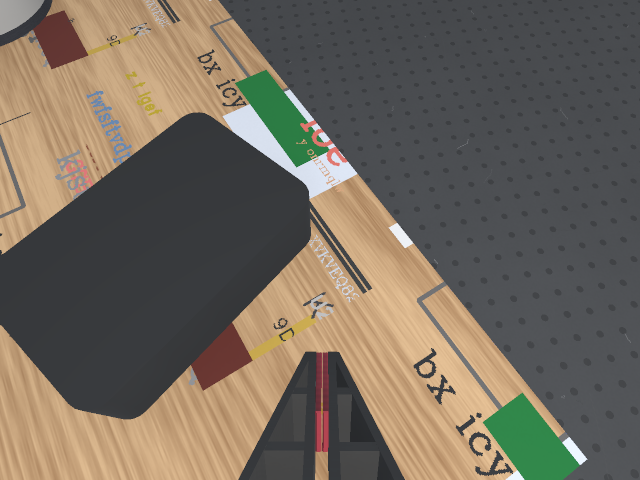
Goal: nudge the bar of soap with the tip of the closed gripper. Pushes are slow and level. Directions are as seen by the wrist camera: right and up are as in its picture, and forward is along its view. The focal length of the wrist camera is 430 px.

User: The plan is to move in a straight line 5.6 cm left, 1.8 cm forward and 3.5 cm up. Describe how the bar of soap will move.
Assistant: It slides along with almost no turn.
